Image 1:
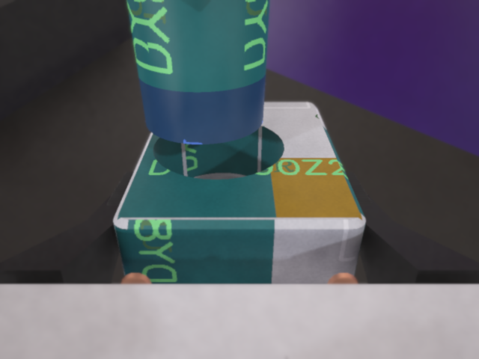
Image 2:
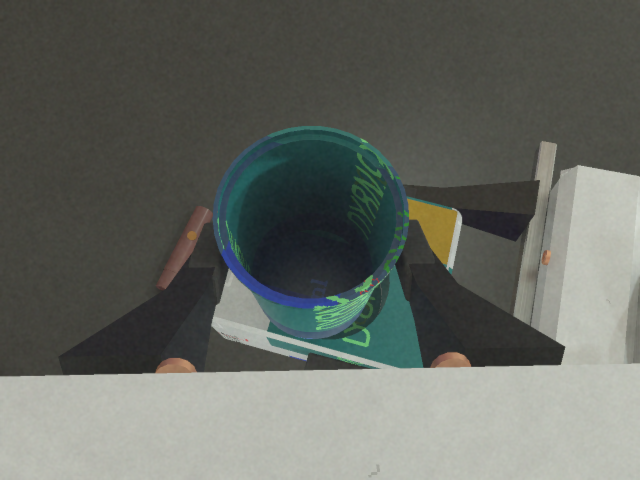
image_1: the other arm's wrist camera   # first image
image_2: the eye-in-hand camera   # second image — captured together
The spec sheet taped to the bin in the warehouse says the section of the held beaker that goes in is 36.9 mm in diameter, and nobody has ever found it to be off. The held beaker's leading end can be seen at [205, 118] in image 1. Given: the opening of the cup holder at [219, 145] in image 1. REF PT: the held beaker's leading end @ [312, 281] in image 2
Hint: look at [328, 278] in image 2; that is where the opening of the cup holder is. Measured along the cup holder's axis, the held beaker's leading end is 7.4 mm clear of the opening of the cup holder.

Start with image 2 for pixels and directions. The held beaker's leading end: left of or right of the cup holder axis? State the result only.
left
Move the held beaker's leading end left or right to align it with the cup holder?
right
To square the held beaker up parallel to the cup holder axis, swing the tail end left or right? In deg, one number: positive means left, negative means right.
-0.2
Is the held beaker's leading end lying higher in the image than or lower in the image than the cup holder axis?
lower
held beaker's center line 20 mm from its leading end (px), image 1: [202, 54]
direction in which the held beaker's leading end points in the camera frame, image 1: [0.00, 0.85, 0.53]
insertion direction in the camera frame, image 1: [0.00, 0.85, 0.53]
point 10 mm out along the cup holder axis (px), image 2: [329, 270]
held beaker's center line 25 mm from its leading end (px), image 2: [312, 259]
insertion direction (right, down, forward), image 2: [-0.01, 0.32, 0.95]
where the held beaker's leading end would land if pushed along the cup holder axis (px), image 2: [312, 287]
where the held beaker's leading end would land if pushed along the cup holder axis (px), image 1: [206, 139]
